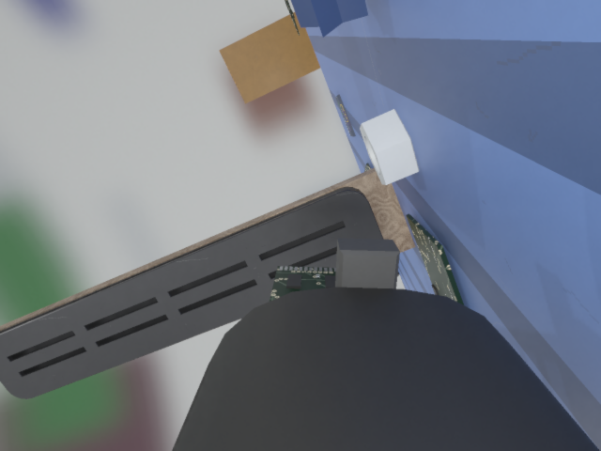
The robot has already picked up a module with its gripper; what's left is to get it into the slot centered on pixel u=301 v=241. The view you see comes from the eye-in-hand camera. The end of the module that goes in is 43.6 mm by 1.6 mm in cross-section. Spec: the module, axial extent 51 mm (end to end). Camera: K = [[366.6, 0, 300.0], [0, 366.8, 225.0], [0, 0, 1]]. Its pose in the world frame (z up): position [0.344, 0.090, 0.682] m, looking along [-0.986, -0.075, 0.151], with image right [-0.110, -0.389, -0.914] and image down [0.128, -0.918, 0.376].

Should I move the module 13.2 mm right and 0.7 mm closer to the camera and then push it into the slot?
Not yet. That move goes the wrong way. Roll the module 25° counterclockwise, as seen from its back end. Shift the module 13.2 mm left and 0.7 mm closer to the camera. Then push it straight in.
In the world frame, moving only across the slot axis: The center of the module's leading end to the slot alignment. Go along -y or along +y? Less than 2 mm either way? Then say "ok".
+y
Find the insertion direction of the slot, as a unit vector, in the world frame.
[-0.98, 0.18, 0.00]
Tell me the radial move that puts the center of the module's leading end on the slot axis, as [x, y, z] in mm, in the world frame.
[1.1, 5.7, 11.9]
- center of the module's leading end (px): [330, 269]
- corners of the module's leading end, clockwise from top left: [278, 265], [383, 268], [383, 272], [278, 269]
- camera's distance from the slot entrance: 18.1 cm
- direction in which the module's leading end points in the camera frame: [0.04, -0.29, 0.96]
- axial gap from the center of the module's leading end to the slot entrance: 32.0 mm
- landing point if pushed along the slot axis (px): [328, 242]
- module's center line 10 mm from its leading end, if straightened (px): [331, 279]
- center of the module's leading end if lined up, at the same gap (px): [298, 267]
